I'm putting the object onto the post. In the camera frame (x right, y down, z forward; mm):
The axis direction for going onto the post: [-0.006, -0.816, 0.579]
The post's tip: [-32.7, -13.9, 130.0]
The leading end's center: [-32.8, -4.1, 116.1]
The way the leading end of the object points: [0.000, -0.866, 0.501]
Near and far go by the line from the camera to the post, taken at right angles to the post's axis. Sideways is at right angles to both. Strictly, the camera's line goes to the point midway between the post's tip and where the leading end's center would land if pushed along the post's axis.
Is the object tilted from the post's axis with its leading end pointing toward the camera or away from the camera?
Toward
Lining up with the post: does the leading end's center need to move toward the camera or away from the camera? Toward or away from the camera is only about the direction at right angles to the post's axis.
Away
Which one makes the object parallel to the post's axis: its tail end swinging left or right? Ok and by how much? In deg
Left, 1°
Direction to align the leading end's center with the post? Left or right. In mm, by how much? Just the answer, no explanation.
Right, 2 mm
